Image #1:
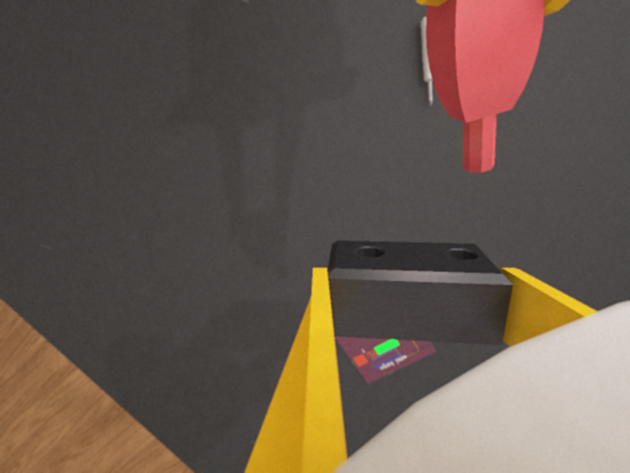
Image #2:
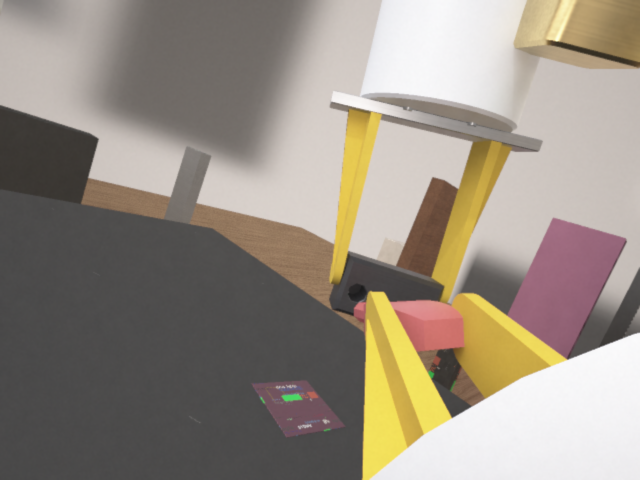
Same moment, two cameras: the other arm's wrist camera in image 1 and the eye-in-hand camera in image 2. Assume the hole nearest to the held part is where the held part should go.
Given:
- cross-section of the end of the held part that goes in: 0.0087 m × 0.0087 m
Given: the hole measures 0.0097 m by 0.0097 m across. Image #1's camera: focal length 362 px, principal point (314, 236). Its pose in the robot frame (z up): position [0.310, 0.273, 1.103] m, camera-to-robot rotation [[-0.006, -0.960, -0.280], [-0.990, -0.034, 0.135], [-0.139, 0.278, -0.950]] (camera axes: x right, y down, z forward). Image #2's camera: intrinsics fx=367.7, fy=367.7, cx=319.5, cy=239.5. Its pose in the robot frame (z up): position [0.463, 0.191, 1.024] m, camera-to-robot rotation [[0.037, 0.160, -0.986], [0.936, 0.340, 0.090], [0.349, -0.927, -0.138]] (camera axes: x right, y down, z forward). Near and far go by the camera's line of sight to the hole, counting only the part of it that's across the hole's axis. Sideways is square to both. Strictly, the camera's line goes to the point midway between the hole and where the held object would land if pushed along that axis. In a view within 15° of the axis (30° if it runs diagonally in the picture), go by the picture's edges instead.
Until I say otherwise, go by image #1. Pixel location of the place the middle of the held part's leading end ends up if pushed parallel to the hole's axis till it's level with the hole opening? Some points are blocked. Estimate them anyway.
(467, 252)
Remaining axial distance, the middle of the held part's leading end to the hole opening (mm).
30 mm
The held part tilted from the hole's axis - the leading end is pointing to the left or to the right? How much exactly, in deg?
5° right
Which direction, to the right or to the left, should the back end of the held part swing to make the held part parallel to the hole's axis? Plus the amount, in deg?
5° right
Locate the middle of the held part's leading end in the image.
(478, 166)
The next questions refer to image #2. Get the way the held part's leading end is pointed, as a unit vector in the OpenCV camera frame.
[-0.30, 0.07, 0.95]
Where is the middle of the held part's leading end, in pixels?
(362, 311)
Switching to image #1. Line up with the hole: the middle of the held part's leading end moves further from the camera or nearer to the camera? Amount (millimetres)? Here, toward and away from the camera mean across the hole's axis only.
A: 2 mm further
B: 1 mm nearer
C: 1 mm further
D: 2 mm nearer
D
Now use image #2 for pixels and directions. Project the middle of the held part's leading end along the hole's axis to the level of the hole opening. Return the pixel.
(353, 294)
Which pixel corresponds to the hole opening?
(357, 293)
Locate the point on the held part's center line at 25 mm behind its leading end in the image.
(387, 318)
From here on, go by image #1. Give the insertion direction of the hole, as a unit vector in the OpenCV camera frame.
[0.01, 0.95, 0.32]
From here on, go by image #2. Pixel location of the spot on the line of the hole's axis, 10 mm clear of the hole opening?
(360, 298)
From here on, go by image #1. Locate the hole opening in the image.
(462, 253)
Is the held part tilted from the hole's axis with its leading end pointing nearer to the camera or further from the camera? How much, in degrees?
18° further
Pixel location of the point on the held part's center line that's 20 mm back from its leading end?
(479, 105)
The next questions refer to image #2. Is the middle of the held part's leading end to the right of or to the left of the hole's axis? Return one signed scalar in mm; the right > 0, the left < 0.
-2
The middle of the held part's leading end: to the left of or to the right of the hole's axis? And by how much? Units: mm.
2 mm left
